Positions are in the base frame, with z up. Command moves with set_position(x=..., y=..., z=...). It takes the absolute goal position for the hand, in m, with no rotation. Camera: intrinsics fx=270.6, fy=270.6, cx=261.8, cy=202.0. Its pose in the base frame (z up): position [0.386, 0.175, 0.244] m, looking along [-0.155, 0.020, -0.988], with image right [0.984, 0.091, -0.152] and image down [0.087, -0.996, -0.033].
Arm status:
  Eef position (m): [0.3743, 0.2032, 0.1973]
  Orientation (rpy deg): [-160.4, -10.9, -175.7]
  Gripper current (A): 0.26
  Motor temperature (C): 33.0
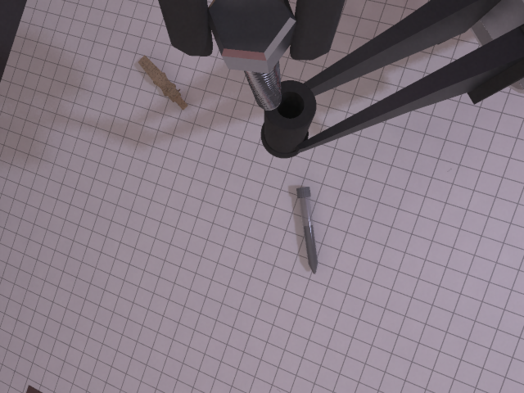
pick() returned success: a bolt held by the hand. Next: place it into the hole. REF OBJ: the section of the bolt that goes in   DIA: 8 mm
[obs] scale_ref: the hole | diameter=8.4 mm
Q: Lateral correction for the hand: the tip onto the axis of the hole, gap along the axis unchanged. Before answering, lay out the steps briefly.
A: Now at [0.3743, 0.2032, 0.1973]
Move by [0.0065, -0.0014, -0.0008]
x: 0.3743 + 0.0065 = 0.3808
y: 0.2032 - 0.0014 = 0.2018
z: 0.1973 - 0.0008 = 0.1965
Answer: set_position(x=0.3808, y=0.2018, z=0.1965)
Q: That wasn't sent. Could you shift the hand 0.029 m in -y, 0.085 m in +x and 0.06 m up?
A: set_position(x=0.4593, y=0.1742, z=0.2573)
